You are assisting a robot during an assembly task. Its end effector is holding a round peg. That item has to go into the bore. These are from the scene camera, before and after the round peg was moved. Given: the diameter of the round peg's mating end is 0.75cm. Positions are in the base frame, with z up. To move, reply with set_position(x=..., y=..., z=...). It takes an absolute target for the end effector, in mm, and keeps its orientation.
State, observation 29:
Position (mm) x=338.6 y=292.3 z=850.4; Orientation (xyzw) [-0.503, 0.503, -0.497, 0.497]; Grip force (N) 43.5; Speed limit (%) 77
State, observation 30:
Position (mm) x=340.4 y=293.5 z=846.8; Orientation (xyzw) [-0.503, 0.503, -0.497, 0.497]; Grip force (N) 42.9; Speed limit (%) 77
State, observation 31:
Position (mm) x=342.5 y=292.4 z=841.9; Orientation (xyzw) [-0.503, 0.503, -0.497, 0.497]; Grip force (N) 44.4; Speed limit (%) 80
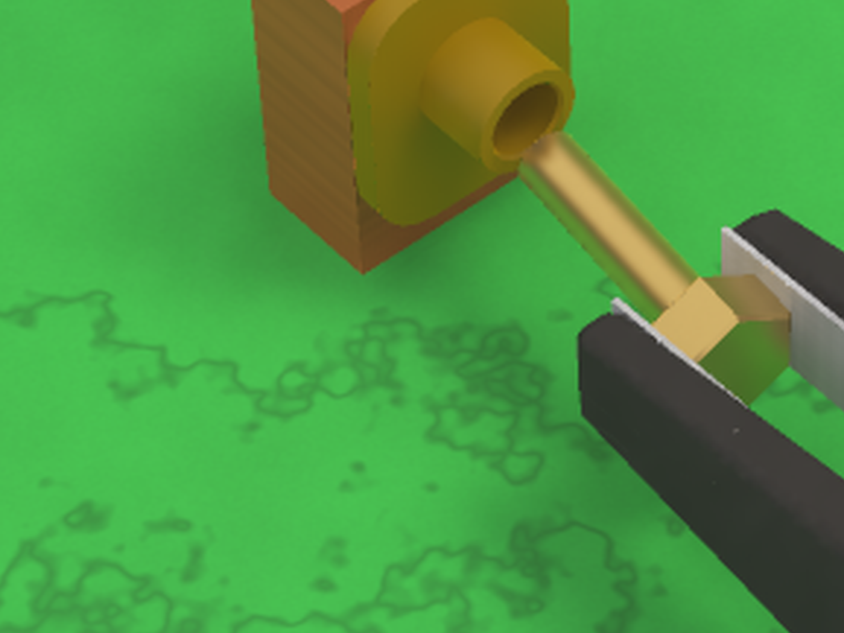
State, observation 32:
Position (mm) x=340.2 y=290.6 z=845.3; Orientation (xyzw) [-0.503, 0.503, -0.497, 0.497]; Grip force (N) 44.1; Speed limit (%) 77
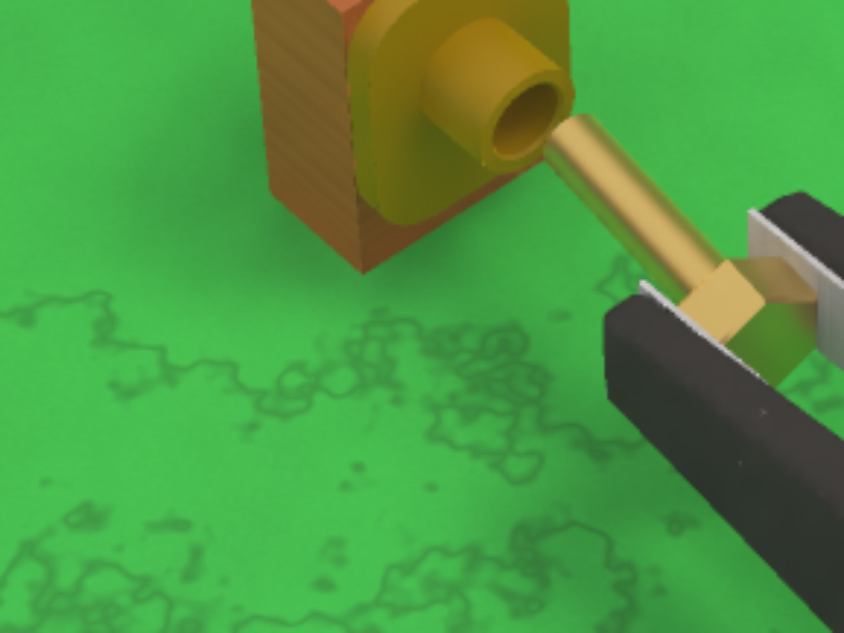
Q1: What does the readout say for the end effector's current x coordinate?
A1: 340.2
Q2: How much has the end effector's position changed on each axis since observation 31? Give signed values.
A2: x=-2.3 y=-1.8 z=3.4
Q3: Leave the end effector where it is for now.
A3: set_position(x=340.2, y=290.6, z=845.3)
